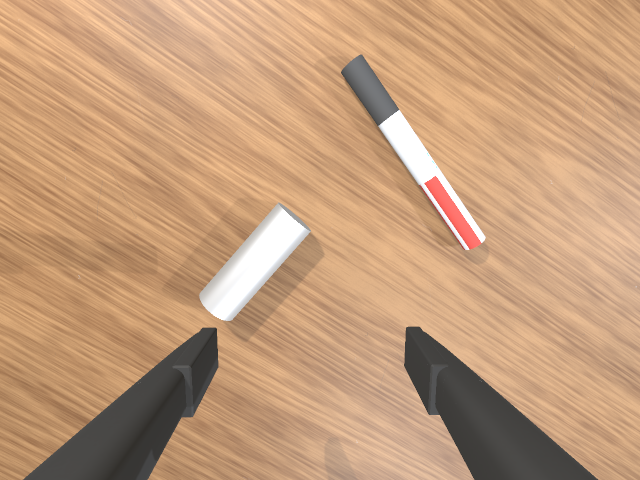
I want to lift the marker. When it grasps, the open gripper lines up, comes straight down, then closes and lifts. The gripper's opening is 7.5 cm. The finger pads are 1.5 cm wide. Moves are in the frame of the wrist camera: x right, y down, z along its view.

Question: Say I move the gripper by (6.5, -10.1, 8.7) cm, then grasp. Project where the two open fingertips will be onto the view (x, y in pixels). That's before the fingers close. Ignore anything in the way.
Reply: (357, 150) and (472, 151)

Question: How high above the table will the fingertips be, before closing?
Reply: 0.5 cm

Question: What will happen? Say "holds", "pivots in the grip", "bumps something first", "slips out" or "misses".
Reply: holds
